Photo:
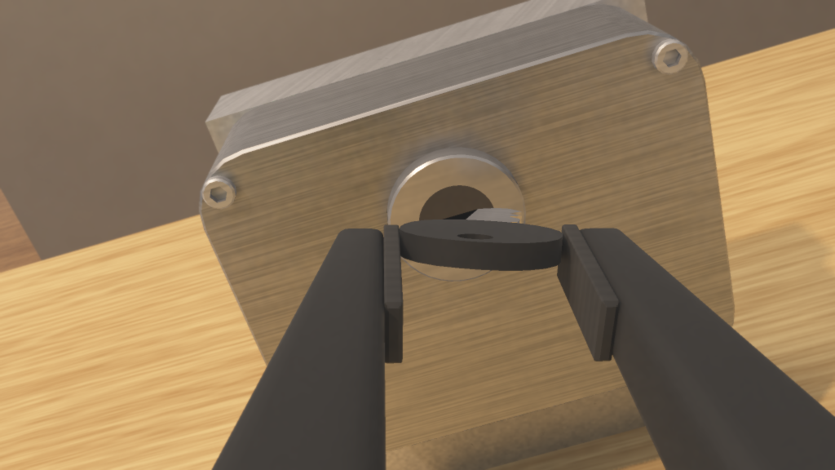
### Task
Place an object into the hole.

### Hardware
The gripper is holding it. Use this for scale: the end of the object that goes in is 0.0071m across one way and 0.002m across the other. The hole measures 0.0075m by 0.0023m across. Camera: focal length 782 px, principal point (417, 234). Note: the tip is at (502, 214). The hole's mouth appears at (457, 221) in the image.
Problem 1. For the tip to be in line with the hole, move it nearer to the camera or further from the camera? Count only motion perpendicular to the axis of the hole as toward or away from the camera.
Further

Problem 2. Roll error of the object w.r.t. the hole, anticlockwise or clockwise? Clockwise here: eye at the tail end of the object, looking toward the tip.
Clockwise

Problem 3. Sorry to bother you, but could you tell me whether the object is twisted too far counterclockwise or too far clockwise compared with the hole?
Clockwise

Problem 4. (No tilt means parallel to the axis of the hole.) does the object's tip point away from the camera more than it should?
yes

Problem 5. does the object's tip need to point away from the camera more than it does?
no

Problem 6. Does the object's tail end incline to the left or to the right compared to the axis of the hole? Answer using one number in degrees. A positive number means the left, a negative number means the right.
8

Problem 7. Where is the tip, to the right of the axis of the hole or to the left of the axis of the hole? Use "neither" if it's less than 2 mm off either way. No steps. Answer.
Right
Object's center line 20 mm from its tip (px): (489, 231)
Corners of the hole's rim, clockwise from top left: (434, 221), (477, 209), (480, 221), (438, 233)
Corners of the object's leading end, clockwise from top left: (496, 207), (510, 208), (509, 221), (495, 220)
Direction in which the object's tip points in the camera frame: [0.19, -0.13, 0.97]
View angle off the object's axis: 8°
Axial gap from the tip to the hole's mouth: 10.3 mm
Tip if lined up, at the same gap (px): (464, 248)
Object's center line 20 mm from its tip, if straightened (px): (527, 275)
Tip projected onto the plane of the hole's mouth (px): (493, 189)
